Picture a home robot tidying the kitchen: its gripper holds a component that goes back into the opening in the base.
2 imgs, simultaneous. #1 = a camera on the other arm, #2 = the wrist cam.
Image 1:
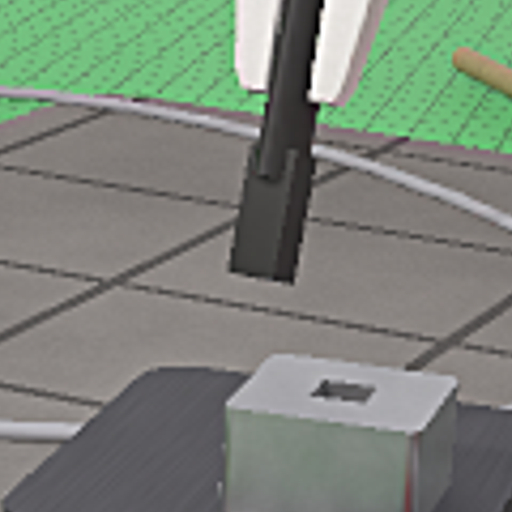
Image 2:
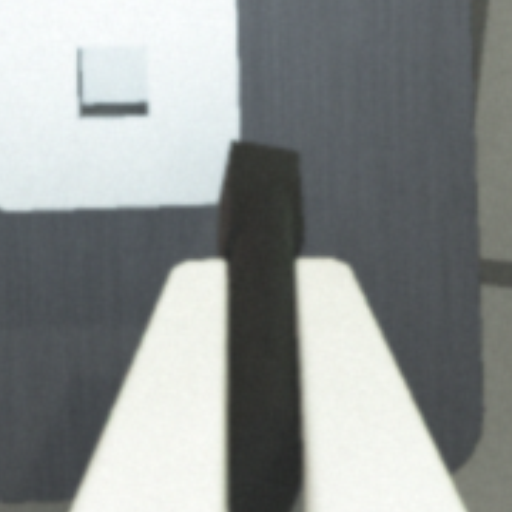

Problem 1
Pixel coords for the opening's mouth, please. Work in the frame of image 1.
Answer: (344, 391)

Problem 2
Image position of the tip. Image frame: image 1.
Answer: (260, 278)

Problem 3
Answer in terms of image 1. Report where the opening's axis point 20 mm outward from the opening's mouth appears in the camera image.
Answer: (358, 186)

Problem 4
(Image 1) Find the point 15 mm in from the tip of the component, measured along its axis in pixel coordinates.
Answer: (289, 125)

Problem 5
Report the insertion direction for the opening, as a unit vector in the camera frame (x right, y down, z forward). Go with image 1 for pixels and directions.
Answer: [-0.07, 0.93, 0.35]

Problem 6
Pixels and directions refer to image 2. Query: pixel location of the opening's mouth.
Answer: (112, 81)

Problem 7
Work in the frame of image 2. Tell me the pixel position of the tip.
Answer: (258, 174)

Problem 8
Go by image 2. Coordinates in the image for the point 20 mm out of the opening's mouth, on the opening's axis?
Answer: (106, 115)

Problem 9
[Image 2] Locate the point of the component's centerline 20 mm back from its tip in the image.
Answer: (261, 323)

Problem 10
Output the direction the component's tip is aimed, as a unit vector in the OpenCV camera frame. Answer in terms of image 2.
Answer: [0.02, -0.29, 0.96]

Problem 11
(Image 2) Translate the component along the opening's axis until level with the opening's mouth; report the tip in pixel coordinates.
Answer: (252, 157)

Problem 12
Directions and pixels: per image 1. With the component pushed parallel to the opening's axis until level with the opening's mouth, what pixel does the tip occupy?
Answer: (255, 360)

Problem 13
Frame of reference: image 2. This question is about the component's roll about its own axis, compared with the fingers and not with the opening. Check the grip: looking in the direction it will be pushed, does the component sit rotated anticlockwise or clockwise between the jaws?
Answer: It sits rotated clockwise between the jaws.

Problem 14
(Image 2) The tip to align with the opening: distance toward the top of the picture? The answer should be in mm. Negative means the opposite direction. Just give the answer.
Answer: +6

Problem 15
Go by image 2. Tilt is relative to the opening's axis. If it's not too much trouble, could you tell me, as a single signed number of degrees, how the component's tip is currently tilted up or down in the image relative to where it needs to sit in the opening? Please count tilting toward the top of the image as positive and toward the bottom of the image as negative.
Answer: +18°

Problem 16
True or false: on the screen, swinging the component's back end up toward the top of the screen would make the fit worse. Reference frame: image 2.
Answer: False

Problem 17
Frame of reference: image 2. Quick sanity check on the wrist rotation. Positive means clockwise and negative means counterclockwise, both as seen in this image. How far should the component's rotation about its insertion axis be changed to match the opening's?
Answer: -12°

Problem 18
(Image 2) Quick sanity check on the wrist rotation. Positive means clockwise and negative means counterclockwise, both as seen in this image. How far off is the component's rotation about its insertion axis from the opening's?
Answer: 12°

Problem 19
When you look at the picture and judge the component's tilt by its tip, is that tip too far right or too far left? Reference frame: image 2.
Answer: The tip is too far right.

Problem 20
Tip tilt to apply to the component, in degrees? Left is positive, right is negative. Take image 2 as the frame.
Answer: +2°
